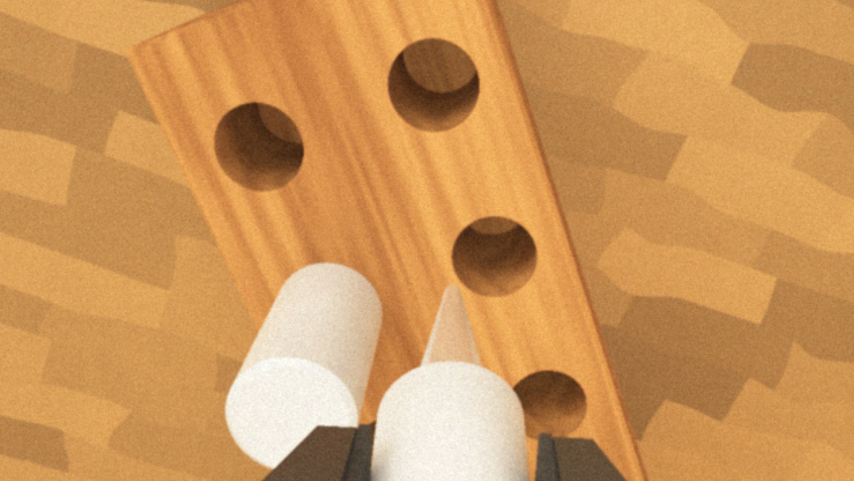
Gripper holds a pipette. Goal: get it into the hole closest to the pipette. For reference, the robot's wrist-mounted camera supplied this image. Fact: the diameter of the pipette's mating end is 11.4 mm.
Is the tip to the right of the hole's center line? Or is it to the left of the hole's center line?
left

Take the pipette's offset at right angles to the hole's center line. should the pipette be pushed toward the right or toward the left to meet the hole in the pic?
toward the right

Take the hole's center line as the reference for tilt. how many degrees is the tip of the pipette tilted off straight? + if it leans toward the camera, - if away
+6°

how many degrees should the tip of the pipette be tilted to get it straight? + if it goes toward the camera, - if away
-6°

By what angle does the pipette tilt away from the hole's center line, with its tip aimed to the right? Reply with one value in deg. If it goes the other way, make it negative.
-1
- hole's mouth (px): (494, 257)
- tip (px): (452, 291)
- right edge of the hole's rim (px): (537, 258)
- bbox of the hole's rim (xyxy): [451, 216, 537, 297]
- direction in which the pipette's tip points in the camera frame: [-0.01, -0.52, 0.86]
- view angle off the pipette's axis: 28°
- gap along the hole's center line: 15.8 mm
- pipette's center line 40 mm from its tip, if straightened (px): (443, 413)
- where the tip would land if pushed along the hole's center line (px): (455, 257)
